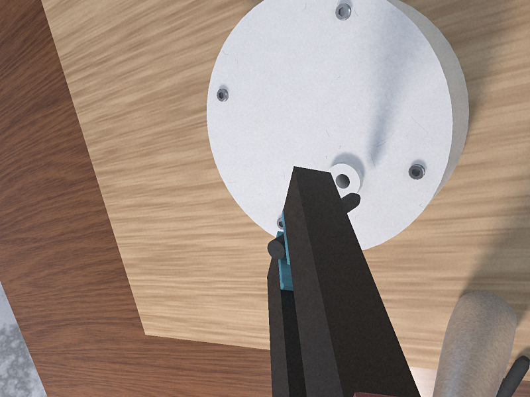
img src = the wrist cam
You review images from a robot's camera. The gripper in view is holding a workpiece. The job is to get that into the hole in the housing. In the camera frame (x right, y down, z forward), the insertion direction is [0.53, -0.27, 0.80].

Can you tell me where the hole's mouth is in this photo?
(342, 181)
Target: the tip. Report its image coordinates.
(356, 197)
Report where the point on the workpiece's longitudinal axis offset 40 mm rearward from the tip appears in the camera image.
(294, 237)
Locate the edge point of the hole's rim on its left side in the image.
(335, 180)
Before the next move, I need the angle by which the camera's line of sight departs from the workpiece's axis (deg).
28 degrees
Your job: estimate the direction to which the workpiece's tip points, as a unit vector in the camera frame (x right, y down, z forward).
[0.56, -0.26, 0.79]
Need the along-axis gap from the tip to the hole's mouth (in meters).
0.0058 m
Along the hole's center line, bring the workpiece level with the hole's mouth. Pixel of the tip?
(362, 193)
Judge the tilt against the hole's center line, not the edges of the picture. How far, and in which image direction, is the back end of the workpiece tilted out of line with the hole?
2° to the left
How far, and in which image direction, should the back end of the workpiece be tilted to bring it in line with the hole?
2° to the right
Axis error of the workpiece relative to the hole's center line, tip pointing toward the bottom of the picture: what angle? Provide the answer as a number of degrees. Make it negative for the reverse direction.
1
